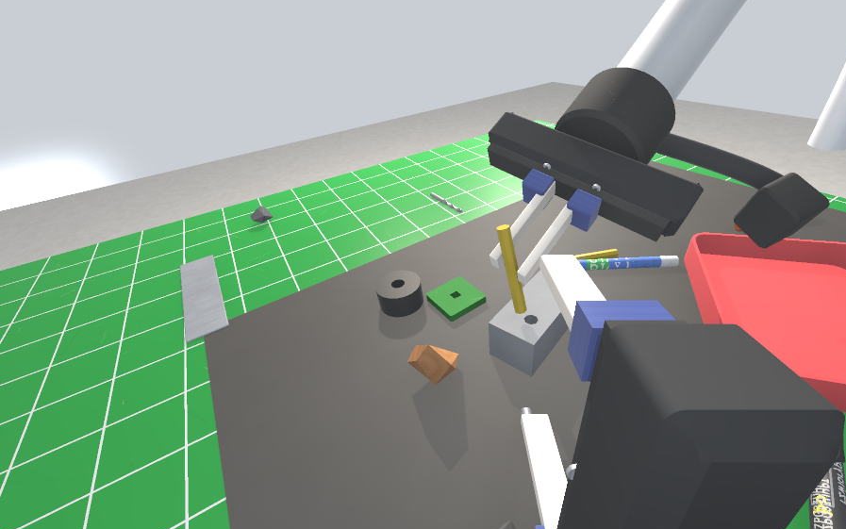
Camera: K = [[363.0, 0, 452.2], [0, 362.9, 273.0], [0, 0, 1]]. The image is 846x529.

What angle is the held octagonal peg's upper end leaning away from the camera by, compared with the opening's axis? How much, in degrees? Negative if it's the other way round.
9
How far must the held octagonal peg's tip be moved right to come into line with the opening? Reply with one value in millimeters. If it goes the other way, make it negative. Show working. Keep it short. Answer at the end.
Bottom at [520, 310], opening at [531, 319]
Gap along the axis ≈ 7.6 mm
Pushed straight in, it lands at [520, 318]
Its miss has a component of 10.6 px left
Scale that way ≈ 1.56 px/mm
Offset = 10.6 / 1.56 = 6.8 mm
Answer: 6.8
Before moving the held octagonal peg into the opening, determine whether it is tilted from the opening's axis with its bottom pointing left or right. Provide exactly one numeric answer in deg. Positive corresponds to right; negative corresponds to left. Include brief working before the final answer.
Bottom at [520, 310]
50 mm back along its center line: [505, 240]
If it were straight, that would be at [523, 245]
The difference has a component of 18.4 px left
At about 1.76 px/mm, that's 18.4 / 1.76 = 10.5 mm
Its upper end leans asin(10.5 / 50) = 12° that way, so its bottom points right
Answer: 12
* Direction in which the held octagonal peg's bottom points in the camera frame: [0.26, 0.87, 0.42]
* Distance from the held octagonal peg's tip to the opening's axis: 6.8 mm
